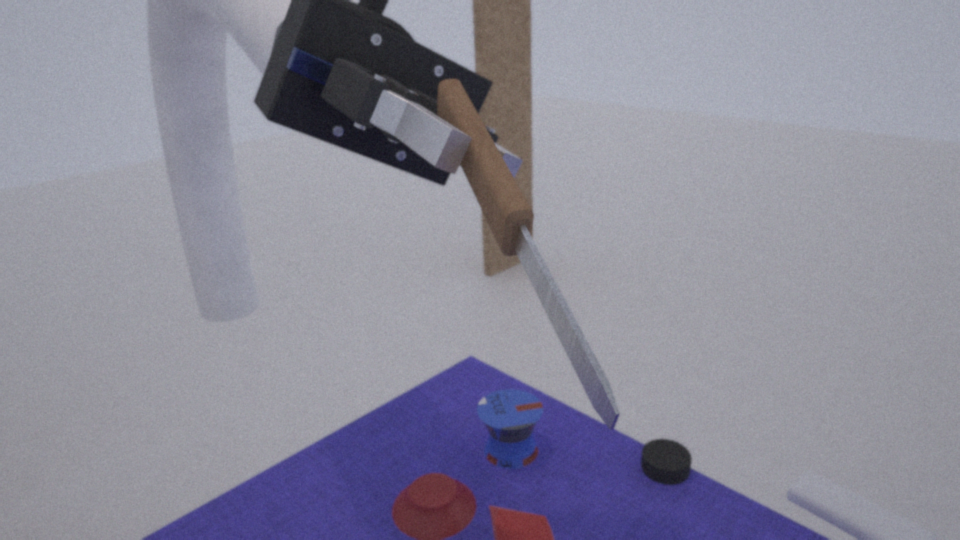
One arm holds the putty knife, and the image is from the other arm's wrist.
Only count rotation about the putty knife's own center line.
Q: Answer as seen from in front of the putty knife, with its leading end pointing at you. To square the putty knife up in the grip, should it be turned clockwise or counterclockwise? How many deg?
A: 31° clockwise

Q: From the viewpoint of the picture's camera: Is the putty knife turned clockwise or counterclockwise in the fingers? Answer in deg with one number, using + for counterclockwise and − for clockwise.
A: 31

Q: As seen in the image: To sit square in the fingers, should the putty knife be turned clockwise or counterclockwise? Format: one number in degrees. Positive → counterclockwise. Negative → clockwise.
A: -31
